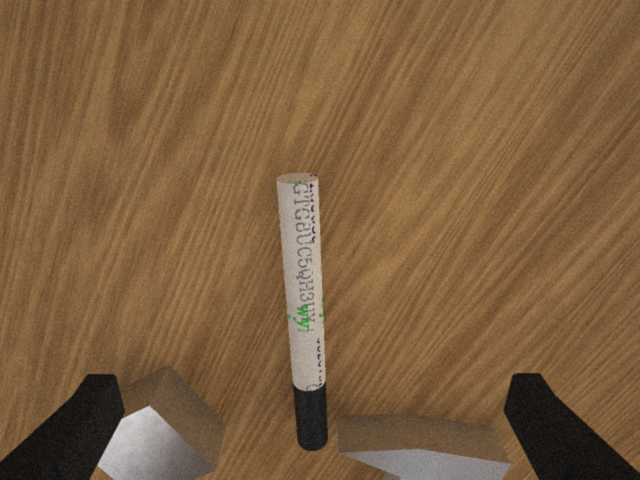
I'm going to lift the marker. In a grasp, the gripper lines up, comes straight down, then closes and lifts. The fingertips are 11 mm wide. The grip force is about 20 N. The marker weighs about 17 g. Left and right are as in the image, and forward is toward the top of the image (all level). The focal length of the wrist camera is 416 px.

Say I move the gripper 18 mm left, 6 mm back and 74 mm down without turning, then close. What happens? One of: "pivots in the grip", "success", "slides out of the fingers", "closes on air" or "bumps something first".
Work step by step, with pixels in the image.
Open fingertips: [153, 277] and [391, 277]
Their height above the table: 6 mm
Way in: clear.
The fingers overlap it by 10 mm from their tips.
Width at the pads: 18 mm
Once gripped, the pads press on it head-on.
Weight: about 17 g
Center of mass: [306, 328], 25 mm horizontally from the middle of where it's gripped
The pads can hold that.
Answer: success
